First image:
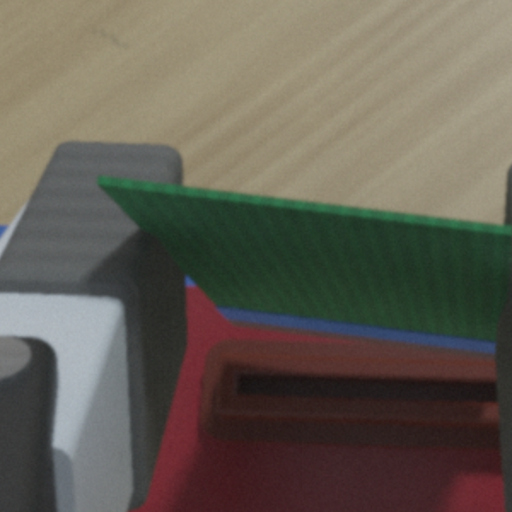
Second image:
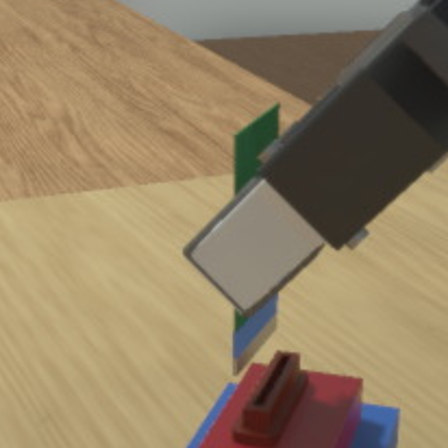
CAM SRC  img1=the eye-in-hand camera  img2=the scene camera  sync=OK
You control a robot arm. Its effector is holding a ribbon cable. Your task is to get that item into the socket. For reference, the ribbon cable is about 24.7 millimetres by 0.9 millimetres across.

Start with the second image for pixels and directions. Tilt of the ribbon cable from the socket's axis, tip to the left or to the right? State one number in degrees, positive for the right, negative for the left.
0.8
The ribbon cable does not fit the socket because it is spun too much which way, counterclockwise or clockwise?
clockwise
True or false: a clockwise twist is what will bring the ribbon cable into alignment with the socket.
False
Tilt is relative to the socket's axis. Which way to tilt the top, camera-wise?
Away from the camera.
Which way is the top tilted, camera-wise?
Toward the camera.
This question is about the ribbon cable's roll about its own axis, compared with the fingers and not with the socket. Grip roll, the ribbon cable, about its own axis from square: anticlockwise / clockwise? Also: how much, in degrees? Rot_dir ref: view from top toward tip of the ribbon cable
clockwise, 5.7 degrees
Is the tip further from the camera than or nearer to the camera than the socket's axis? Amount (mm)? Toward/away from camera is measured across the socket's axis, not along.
0 mm
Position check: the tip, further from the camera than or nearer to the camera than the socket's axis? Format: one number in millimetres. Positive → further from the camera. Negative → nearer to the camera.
0
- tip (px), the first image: [368, 338]
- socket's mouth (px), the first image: [373, 388]
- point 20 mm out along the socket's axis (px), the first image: [366, 359]
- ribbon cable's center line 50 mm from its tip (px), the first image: [306, 211]
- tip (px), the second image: [256, 351]
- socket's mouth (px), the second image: [272, 378]
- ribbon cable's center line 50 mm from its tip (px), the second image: [258, 126]
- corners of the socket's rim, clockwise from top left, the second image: [282, 353], [290, 354], [262, 405], [253, 403]
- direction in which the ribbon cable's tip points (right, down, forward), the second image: [0.02, 0.94, 0.35]
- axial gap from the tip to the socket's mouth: 6 mm
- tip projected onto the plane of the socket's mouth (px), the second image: [255, 376]
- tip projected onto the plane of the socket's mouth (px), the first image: [370, 347]
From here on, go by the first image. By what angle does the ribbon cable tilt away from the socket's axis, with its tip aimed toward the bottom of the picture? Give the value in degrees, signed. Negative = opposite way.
0.3
